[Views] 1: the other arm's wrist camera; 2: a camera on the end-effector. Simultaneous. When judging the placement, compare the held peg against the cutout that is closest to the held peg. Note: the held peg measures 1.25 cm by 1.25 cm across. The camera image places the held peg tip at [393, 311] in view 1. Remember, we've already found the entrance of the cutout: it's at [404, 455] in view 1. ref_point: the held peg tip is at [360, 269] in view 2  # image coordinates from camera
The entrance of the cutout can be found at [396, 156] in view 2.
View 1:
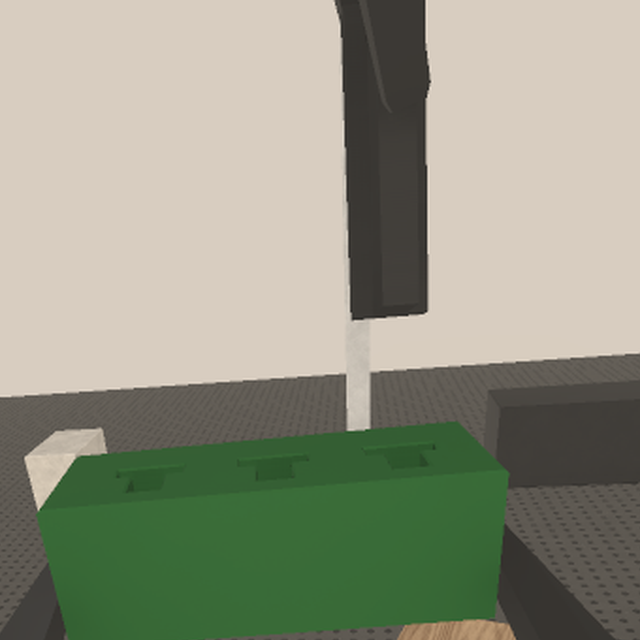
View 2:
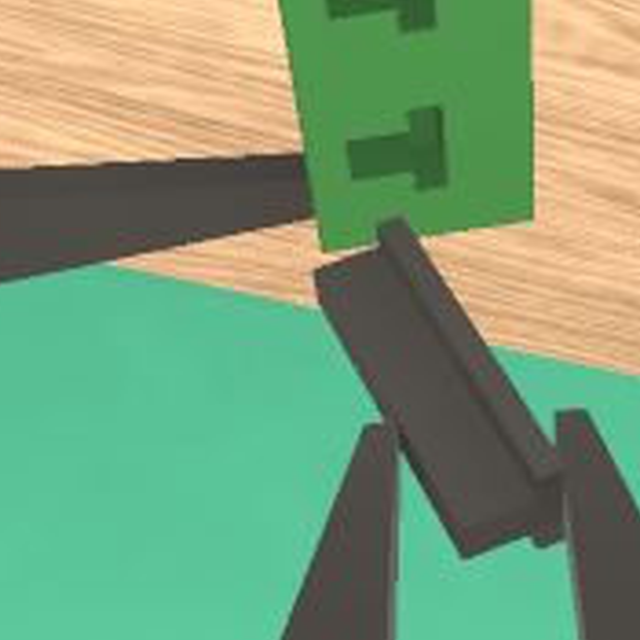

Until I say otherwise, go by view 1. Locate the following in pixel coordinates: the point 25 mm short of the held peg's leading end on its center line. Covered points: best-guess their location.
[390, 142]
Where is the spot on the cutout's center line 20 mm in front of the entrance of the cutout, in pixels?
[407, 347]
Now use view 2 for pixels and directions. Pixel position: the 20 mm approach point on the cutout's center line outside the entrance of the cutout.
[413, 247]
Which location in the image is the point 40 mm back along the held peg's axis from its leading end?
[492, 489]
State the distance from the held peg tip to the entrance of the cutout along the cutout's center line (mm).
27.3 mm
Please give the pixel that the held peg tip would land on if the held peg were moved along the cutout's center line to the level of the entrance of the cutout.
[341, 141]
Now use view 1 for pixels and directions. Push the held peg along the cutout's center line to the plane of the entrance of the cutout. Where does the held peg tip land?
[392, 469]
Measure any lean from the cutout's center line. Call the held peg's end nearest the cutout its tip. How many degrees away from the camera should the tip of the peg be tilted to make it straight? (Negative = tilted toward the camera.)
15.8°
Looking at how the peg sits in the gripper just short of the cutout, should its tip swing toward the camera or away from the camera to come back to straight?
Its tip should swing 15.8° away from the camera.
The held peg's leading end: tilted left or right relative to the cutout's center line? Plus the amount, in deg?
Right, 2.0 degrees
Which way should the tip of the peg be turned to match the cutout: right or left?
Left
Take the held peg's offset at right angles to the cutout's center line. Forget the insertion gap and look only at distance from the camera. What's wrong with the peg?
Too close to the camera.
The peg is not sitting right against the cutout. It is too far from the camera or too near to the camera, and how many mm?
Too near to the camera, by 8.0 mm.
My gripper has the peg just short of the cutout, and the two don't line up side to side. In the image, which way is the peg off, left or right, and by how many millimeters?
Left, 2.3 mm
